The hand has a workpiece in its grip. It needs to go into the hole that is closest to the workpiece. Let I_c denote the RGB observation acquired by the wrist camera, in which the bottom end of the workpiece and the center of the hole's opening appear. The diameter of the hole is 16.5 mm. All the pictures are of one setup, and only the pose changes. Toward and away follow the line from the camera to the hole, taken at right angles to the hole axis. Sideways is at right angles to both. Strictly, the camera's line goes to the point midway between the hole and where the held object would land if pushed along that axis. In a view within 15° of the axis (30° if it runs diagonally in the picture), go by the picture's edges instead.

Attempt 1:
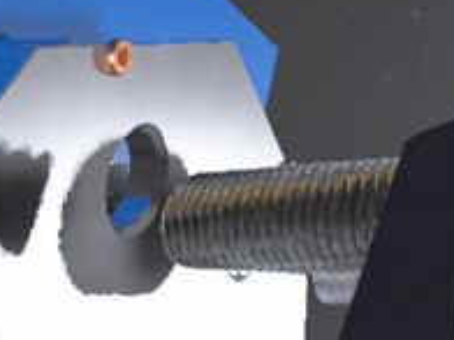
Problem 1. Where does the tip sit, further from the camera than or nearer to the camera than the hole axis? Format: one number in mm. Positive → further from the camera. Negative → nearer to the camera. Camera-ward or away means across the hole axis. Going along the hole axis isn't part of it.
-1.3
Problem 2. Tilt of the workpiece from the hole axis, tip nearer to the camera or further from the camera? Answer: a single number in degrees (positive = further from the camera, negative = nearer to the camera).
24
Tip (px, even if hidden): (197, 219)
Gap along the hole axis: 13.9 mm

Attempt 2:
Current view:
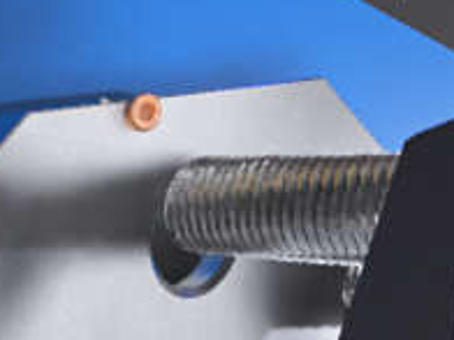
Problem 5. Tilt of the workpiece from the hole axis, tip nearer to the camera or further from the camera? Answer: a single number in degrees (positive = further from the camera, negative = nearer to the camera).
0
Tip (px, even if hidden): (201, 202)
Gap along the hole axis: 0.4 mm

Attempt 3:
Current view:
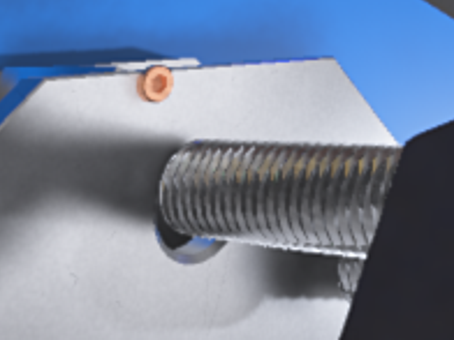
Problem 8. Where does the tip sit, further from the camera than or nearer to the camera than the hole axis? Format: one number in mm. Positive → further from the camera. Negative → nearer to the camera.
-4.1
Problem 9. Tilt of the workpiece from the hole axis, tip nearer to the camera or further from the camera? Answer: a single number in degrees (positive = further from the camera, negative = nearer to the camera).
-1
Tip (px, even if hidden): (195, 186)
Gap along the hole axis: 2.8 mm

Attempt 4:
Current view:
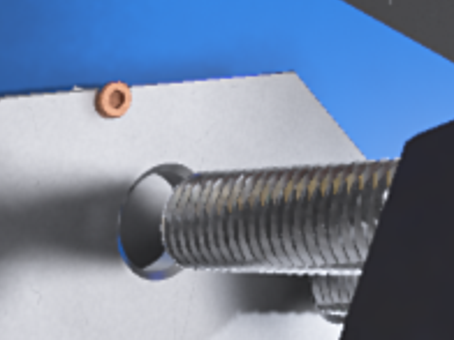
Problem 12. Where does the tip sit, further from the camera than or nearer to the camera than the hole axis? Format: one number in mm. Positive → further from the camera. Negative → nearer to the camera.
0.0
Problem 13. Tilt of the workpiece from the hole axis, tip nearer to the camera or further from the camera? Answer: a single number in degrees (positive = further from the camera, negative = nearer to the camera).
0
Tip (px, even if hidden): (197, 219)
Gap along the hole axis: 9.4 mm

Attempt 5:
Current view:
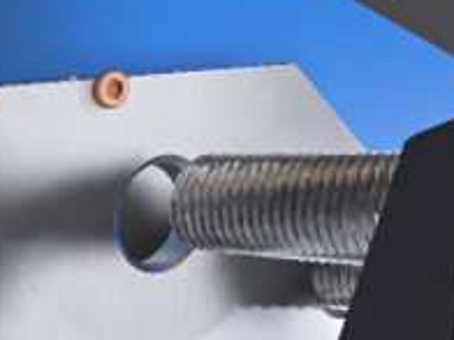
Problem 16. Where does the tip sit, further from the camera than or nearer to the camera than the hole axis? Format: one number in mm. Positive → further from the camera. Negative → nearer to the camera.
3.8
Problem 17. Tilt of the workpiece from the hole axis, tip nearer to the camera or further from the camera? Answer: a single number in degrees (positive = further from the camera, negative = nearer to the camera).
1
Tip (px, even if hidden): (205, 200)
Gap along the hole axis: 6.4 mm

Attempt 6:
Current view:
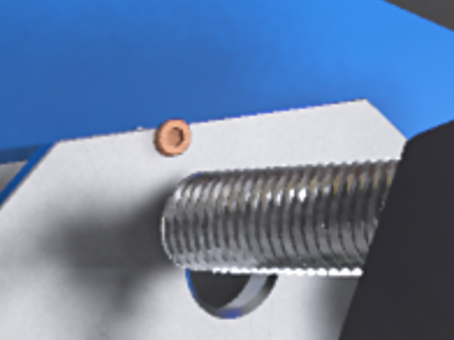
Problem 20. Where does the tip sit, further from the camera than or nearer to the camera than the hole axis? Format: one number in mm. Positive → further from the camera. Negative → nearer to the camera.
-8.4
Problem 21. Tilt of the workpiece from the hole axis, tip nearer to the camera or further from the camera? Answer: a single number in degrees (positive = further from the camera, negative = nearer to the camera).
-10
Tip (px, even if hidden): (197, 219)
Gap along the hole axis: 1.5 mm

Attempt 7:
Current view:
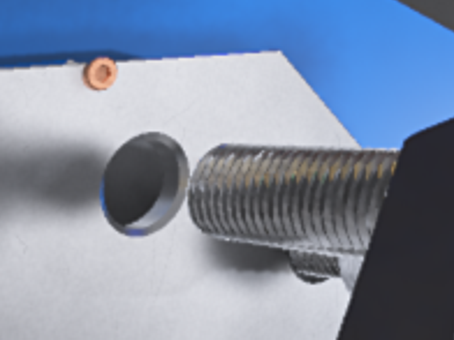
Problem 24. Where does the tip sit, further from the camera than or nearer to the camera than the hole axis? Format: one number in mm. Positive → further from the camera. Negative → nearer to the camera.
0.0
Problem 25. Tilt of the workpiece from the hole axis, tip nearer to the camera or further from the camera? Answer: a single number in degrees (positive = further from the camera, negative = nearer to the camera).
0
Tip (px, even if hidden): (222, 189)
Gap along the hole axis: 26.2 mm

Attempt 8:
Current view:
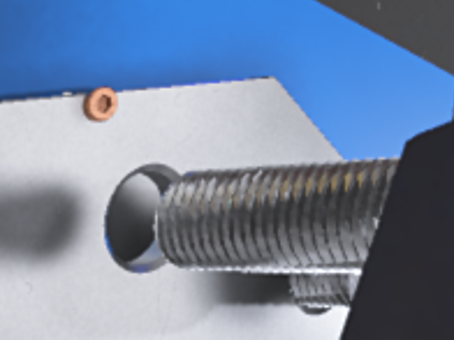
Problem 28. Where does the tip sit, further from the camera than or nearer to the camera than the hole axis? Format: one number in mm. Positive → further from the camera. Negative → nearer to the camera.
-6.9
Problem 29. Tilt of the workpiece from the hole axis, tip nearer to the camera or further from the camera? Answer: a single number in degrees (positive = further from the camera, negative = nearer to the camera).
-1
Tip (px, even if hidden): (190, 218)
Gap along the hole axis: 22.2 mm
